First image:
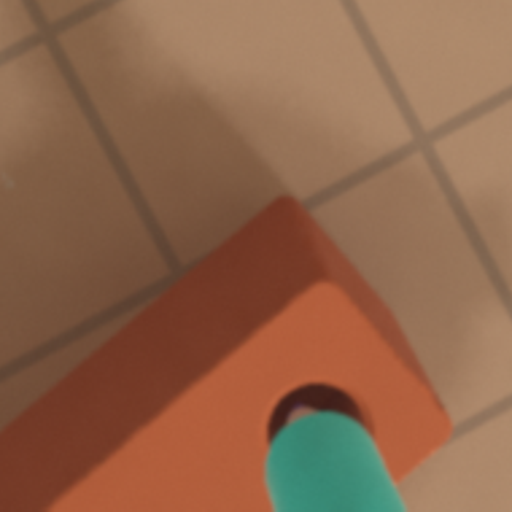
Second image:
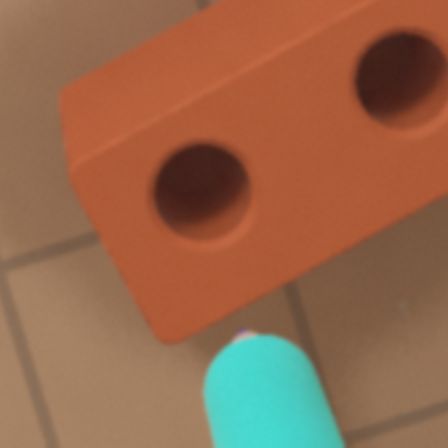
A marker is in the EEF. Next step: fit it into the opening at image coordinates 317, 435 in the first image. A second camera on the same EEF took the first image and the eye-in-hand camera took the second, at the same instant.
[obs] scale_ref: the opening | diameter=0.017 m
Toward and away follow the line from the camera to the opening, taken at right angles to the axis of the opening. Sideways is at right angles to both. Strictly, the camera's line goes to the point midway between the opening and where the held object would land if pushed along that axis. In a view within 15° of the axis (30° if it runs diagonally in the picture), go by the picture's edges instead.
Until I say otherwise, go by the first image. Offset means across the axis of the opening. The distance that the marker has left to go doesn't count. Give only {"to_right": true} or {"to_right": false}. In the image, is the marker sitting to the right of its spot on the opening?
{"to_right": false}

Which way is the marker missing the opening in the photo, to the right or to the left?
It's missing it to the left.

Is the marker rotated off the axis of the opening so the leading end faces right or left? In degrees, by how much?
2° left

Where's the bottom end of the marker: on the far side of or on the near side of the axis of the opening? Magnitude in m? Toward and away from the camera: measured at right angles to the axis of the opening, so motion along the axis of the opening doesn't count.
0.0152 m to the near side

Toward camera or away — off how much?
15.2 mm toward the camera.
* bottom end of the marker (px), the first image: [298, 410]
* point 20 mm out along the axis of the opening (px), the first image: [335, 489]
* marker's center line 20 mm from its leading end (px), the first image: [321, 467]
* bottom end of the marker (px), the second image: [243, 334]
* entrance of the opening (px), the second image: [203, 195]
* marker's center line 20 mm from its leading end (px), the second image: [260, 390]
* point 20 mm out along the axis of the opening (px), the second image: [219, 235]
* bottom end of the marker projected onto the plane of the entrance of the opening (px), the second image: [223, 281]
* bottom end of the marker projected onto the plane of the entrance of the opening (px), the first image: [280, 354]
